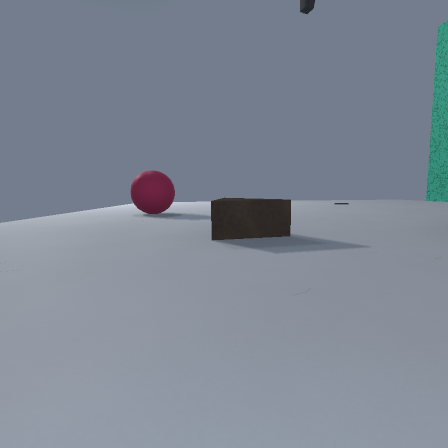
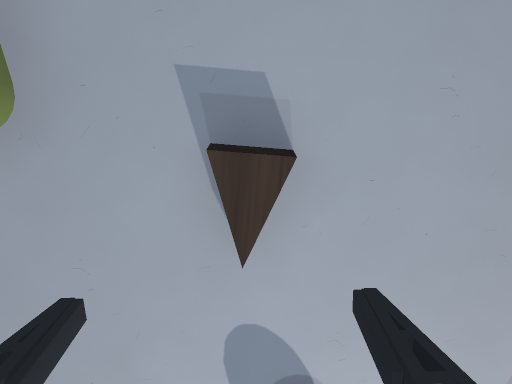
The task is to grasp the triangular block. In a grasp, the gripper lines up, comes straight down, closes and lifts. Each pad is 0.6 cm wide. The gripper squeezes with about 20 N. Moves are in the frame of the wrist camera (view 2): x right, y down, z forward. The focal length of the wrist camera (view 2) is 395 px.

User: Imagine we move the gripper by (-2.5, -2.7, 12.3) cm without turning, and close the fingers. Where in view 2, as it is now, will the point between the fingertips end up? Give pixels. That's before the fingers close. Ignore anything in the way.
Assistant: (194, 193)

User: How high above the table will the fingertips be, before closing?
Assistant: 1.3 cm

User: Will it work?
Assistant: No
